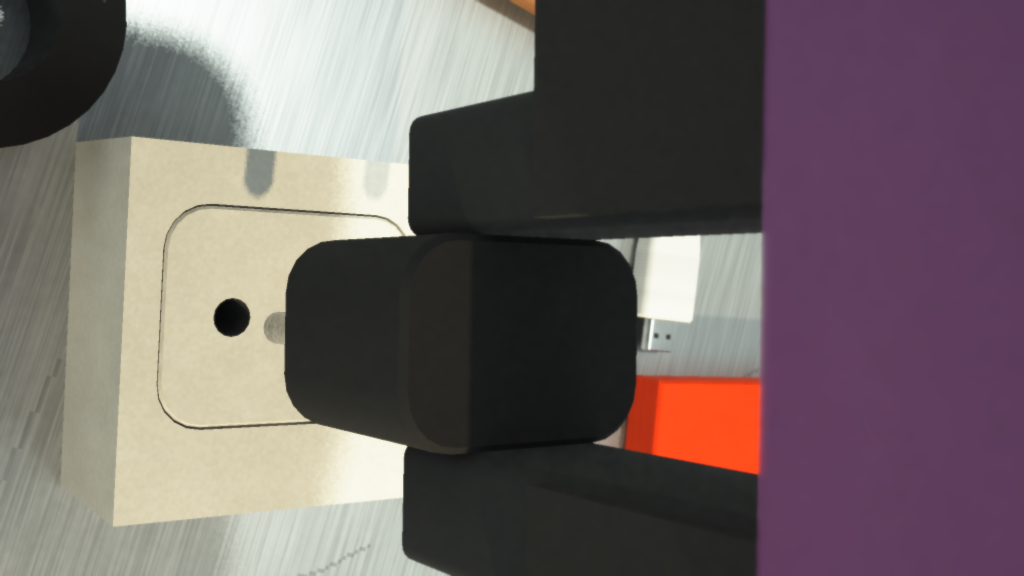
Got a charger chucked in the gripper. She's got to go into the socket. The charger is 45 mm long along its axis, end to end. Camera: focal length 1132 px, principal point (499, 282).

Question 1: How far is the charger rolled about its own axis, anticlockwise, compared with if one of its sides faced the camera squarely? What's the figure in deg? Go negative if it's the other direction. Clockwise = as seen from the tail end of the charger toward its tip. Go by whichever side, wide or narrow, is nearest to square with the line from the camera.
4
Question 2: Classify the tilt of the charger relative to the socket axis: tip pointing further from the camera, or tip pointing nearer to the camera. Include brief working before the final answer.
Tip at (340, 327)
30 mm back along its center line: (455, 336)
If it were straight, that would be at (460, 353)
The difference has a component of 7.4 px nearer to the camera
At about 6.92 px/mm, that's 7.4 / 6.92 = 1.1 mm
Its tail end leans asin(1.1 / 30) = 2° that way, so its tip points further from the camera
Answer: further
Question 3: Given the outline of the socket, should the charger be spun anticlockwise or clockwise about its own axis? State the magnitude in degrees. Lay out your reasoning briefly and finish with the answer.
Across its tip, its midline runs from (340, 342) to (340, 312)
Matched to the socket, that would run from (339, 342) to (340, 312)
So it's rolled about 0°
Answer: 0°
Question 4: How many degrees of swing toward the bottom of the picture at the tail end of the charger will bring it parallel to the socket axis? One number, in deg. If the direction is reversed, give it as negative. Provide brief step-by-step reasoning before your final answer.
Tip at (340, 327)
30 mm back along its center line: (455, 336)
If it were straight, that would be at (460, 353)
The difference has a component of 15.1 px toward the top of the picture
At about 8.44 px/mm, that's 15.1 / 8.44 = 1.8 mm
Its tail end leans asin(1.8 / 30) = 3° that way, so its tip points toward the bottom of the picture
Answer: 3
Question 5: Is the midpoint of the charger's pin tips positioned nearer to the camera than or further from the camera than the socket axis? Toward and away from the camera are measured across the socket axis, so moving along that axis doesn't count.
further
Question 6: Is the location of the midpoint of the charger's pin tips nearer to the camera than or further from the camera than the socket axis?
further
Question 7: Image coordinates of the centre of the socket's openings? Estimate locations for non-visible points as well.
(292, 317)
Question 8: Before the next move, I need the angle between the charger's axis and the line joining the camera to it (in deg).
27°
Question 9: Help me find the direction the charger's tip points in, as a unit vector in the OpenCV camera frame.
[-0.57, 0.00, 0.82]
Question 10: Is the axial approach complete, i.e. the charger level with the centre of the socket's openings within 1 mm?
no
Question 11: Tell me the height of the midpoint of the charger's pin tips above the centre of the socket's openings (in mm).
12.7 mm
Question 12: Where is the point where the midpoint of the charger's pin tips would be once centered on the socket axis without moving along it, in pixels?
(332, 326)
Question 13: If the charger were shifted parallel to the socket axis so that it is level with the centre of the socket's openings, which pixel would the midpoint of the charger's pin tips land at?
(299, 318)
